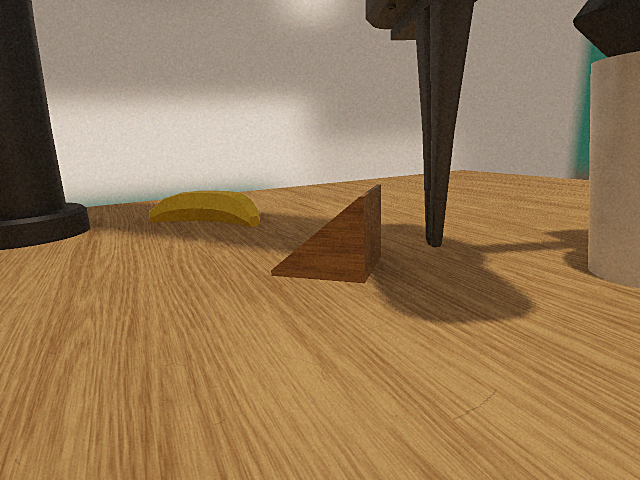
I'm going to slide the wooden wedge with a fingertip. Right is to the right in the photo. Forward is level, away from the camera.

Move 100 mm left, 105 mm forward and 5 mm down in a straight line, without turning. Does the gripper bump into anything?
Yes
